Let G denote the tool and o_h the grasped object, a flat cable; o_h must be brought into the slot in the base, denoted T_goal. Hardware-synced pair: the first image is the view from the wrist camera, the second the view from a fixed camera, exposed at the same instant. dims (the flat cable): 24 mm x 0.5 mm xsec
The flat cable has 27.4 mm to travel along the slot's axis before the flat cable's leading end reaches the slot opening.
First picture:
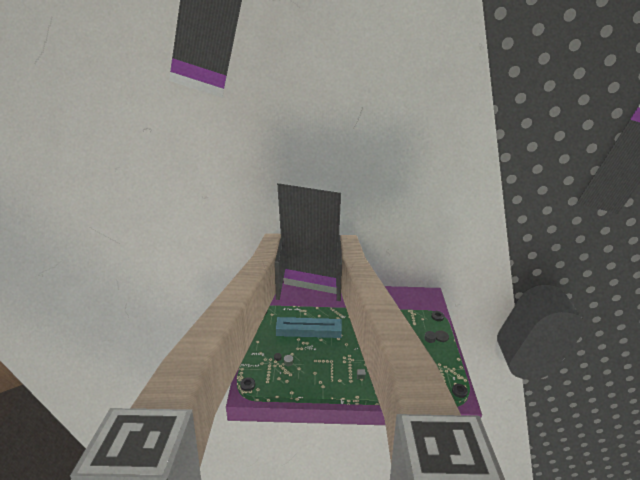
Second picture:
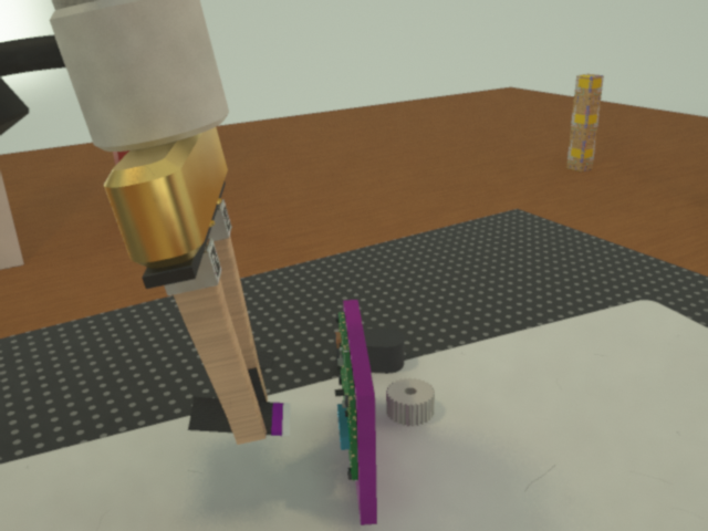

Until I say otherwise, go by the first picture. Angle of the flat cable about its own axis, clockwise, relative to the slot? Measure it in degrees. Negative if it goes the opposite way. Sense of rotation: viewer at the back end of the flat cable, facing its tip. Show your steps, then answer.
Across its tip, its midline runs from [285, 283] to [335, 293]
Matched to the slot, that would run from [284, 287] to [335, 288]
So it's rolled about 13° clockwise
=> 13
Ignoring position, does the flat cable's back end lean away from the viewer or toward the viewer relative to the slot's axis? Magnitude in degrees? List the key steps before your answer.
If it were straight, the flat cable would be seen about 51° from end-on
It's seen about 41° from end-on
Its back end leans 51 - 41 = 10° toward the viewer, so its tip points away from the viewer
=> Toward, 10 degrees
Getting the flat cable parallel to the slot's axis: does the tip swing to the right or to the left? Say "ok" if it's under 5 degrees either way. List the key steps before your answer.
Tip at [310, 288]
50 mm back along its center line: [308, 198]
If it were straight, that would be at [311, 186]
The difference has a component of 2.7 px to the left
At about 2.64 px/mm, that's 2.7 / 2.64 = 1.0 mm
Its back end leans asin(1.0 / 50) = 1° that way, so its tip points to the right
=> ok
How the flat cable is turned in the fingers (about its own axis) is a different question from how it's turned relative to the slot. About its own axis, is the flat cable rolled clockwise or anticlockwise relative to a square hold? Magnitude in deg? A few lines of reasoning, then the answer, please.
Across its tip, its midline runs from [285, 283] to [335, 293]
Square in the fingers, that would run from [284, 287] to [335, 288]
So it's rolled about 13° clockwise
=> Clockwise, 13 degrees
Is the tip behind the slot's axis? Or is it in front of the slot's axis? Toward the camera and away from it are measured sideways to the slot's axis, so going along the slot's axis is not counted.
In front
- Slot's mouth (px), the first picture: [309, 323]
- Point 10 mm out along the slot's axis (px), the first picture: [309, 307]
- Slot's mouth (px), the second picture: [338, 426]
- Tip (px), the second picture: [290, 419]
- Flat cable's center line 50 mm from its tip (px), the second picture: [199, 413]
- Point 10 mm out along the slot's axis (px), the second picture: [321, 427]
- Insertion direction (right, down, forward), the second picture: [1.00, -0.05, 0.06]
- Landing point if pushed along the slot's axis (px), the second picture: [338, 416]
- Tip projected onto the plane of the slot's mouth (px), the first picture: [309, 333]
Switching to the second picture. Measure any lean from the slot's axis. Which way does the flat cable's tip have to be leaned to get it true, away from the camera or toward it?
Toward
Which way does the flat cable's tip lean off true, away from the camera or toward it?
Away
